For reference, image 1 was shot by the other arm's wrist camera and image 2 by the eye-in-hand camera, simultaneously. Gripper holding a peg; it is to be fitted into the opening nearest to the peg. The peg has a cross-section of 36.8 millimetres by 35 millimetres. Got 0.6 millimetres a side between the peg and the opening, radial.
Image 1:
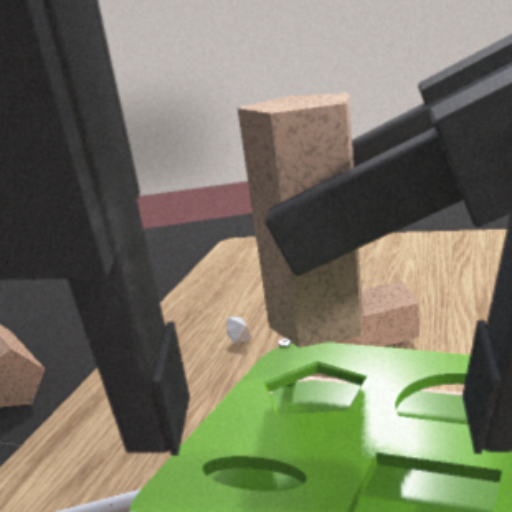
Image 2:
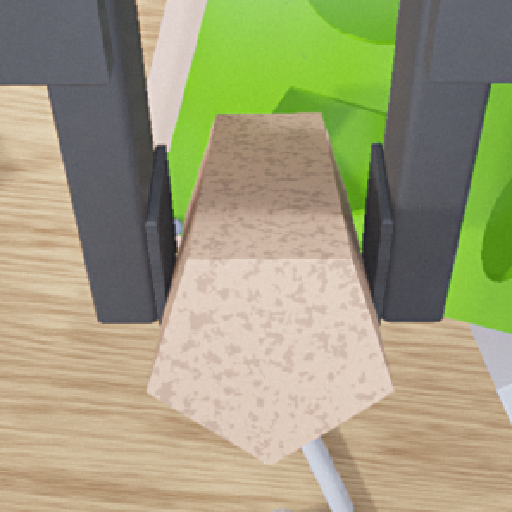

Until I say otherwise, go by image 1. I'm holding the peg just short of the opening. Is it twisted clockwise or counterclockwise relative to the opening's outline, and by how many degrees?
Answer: Counterclockwise, 16 degrees.
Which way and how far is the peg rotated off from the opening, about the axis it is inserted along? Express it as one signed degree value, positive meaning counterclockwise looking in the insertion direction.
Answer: +16°
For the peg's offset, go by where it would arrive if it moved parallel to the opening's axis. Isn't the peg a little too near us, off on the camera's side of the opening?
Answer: No
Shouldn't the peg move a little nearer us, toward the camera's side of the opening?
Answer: Yes
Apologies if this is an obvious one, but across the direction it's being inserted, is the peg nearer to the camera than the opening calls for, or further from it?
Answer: further
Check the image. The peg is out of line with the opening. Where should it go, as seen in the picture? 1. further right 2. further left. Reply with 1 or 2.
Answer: 2
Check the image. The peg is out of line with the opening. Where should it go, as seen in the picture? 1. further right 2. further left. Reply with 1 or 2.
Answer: 2
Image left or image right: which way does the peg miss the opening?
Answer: Image right
